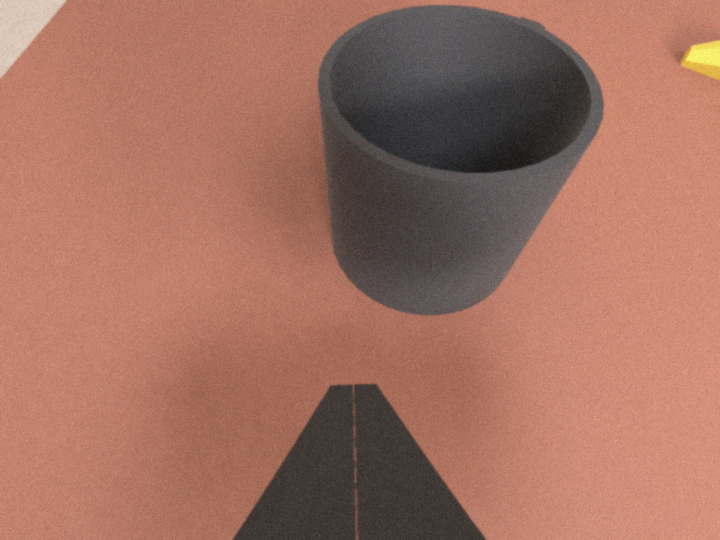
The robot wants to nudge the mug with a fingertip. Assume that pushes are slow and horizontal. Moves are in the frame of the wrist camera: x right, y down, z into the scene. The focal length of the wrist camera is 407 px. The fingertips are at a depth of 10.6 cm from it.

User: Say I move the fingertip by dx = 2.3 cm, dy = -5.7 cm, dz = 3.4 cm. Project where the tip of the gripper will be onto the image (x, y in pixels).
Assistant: (423, 208)

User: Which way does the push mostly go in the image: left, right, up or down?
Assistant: up

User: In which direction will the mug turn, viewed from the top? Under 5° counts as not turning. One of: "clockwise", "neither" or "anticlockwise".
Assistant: neither
